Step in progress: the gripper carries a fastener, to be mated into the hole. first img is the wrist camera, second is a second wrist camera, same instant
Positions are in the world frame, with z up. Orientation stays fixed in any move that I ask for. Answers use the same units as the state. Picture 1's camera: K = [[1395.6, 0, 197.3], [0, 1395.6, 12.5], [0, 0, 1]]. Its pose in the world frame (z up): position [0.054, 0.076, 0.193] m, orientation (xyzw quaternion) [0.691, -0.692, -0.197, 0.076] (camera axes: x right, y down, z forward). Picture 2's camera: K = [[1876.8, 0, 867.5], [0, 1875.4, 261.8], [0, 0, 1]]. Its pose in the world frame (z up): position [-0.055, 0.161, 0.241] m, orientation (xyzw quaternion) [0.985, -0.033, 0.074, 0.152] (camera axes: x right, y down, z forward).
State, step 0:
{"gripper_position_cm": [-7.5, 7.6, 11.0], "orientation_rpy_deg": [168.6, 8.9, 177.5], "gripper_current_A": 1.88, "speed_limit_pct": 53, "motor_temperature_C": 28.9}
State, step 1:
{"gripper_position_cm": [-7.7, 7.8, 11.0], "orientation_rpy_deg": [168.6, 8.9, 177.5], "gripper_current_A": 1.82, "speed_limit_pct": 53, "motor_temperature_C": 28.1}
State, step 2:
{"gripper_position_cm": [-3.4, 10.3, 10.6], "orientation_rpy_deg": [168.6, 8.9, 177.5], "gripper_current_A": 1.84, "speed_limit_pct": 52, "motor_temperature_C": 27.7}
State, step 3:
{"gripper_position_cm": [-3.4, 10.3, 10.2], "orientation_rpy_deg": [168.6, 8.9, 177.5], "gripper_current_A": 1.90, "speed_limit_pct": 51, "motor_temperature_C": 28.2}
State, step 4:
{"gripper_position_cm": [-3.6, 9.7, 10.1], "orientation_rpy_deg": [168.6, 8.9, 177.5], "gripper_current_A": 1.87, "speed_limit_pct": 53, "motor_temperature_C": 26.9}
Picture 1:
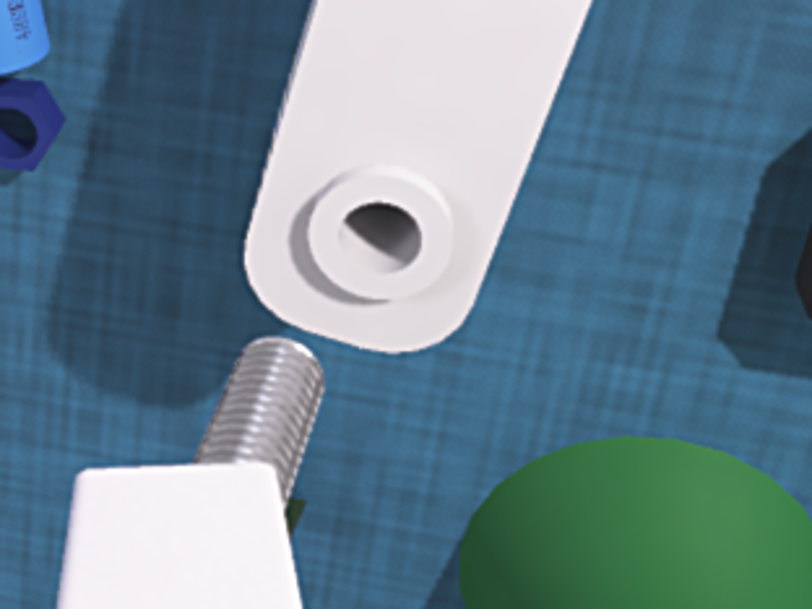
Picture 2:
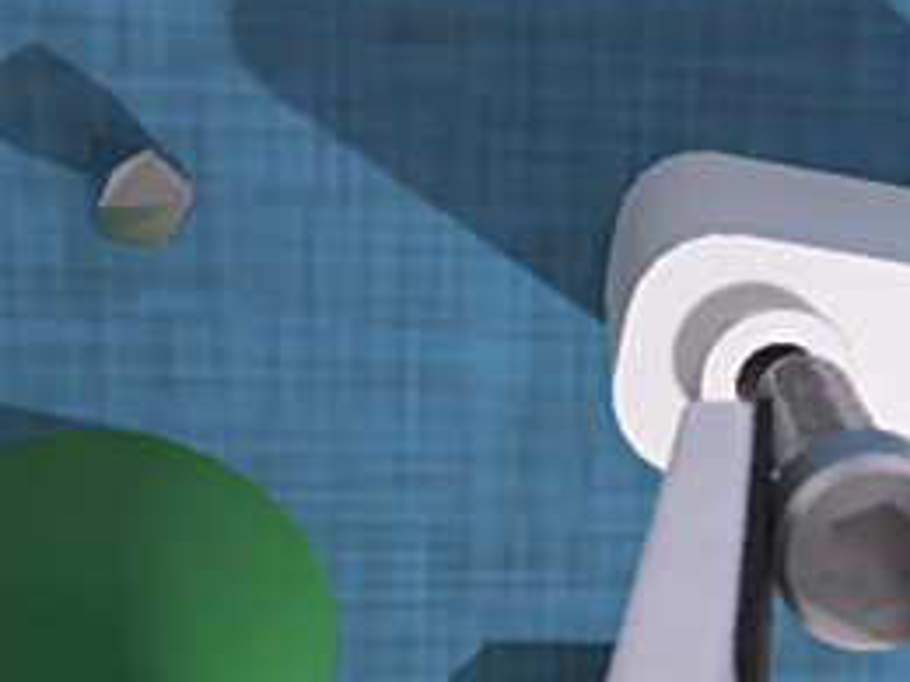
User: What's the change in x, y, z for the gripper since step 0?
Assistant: [3.9, 2.1, -0.9]
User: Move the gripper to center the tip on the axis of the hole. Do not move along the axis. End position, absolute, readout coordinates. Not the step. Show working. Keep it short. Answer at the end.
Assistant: Now at [-3.6, 9.7, 10.1]
Move by [0.0, -0.9, 0.0]
x: -3.6 + 0.0 = -3.6
y: 9.7 - 0.9 = 8.8
z: 10.1 + 0.0 = 10.1
=> [-3.6, 8.8, 10.1]
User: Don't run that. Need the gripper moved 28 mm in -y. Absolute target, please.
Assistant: [-3.6, 6.9, 10.1]
